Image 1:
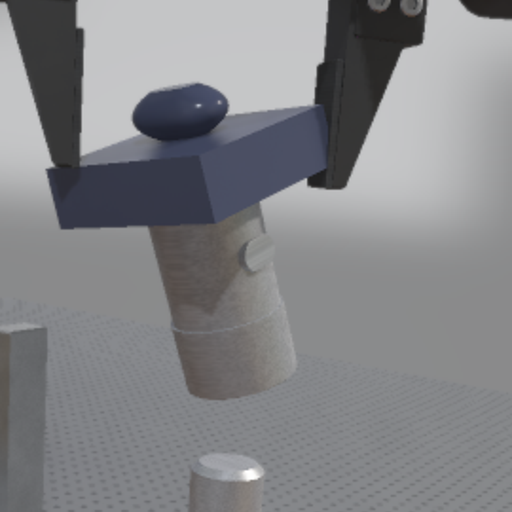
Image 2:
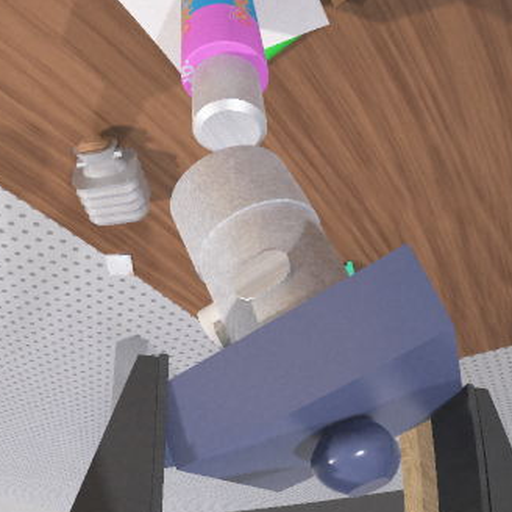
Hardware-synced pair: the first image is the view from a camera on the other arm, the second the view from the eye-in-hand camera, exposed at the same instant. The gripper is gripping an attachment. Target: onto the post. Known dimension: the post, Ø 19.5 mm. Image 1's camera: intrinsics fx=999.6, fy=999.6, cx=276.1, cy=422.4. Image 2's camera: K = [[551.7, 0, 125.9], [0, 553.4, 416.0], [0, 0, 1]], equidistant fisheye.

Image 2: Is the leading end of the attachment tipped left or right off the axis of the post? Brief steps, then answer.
Leading end at x=229, y=193
50 mm back along its center line: x=323, y=377
If it were straight, that would be at x=236, y=393
The difference has a component of 87.3 px right
At about 5.32 px/mm, that's 87.3 / 5.32 = 16.4 mm
Its tail end leans asin(16.4 / 50) = 19° that way, so its leading end points left
=> Left
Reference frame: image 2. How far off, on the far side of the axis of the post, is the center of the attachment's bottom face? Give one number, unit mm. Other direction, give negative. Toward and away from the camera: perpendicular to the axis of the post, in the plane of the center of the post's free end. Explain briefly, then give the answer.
Image 2: leading end at x=229, y=193, post at x=230, y=132
Image 1: leading end at x=242, y=376, post at x=228, y=462
Let g be the gap along the axis, d the offset away from image 2's camera, and s the offset to the right in image 2
s ≈ -1.3 mm
In image 2 it looks 14.1 mm out along the axis: 0.64 g + 0.76 d + 0.01 s = 14.1
In image 1 it looks 22.3 mm out along the axis: 0.96 g + 0.26 d - 0.14 s = 22.3
Solving: g = 23.3 mm, d = -1.1 mm
=> -1.1
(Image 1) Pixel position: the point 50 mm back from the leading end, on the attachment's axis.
x=196, y=184
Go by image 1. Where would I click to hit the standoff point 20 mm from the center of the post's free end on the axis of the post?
x=234, y=388
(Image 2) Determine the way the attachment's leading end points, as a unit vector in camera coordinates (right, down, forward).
[-0.26, -0.88, 0.40]
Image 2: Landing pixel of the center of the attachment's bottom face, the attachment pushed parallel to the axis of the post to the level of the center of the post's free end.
x=225, y=128
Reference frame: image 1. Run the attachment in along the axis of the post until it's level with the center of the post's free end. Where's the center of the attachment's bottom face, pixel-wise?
x=235, y=463
